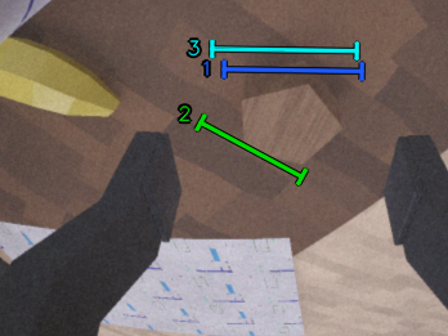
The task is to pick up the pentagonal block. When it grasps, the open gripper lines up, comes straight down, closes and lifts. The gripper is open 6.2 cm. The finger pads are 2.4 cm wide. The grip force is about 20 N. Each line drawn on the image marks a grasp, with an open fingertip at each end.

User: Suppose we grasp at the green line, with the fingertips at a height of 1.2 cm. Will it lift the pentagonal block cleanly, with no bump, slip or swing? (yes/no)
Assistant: no
